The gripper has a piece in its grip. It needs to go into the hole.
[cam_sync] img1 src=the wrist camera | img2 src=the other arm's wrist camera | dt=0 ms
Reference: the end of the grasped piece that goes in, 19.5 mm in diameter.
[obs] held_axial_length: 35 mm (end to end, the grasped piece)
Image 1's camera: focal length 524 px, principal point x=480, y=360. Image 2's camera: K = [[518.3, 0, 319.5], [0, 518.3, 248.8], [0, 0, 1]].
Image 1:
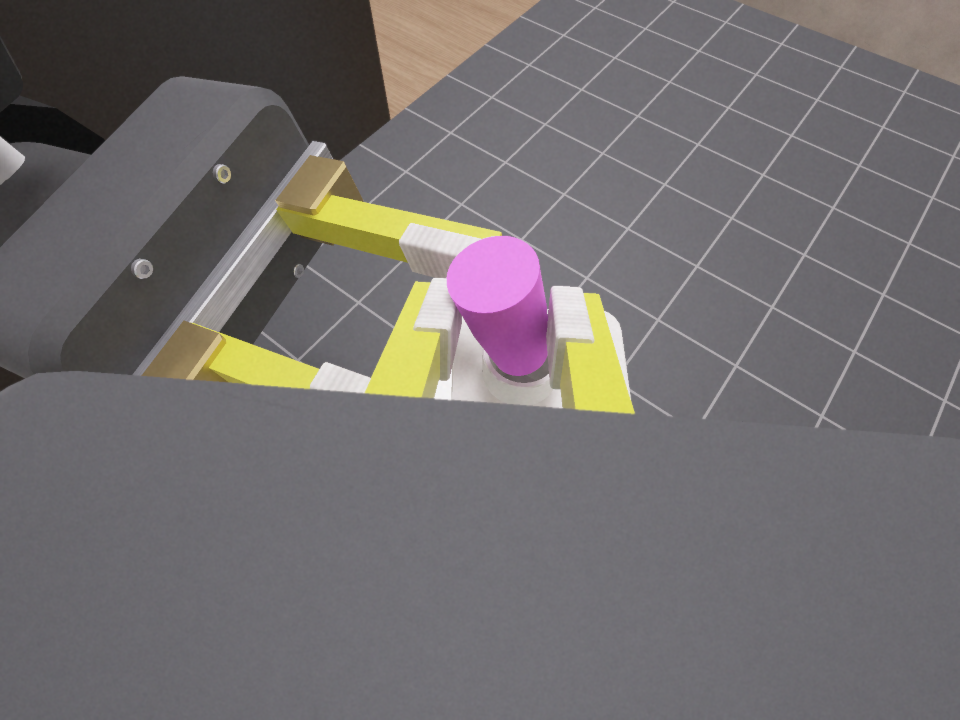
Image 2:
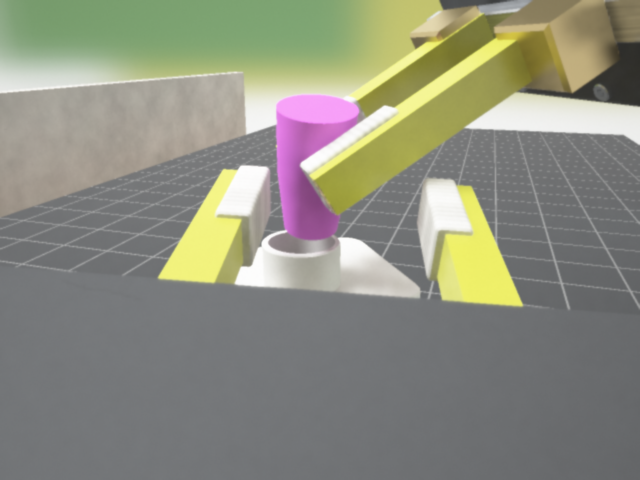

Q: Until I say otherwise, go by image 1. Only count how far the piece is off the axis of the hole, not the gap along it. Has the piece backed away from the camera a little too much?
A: No
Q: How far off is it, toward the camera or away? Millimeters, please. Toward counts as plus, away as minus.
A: +2.7 mm
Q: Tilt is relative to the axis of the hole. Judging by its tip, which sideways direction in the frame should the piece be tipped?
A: Left
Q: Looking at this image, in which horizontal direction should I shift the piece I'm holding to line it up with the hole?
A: To the right.
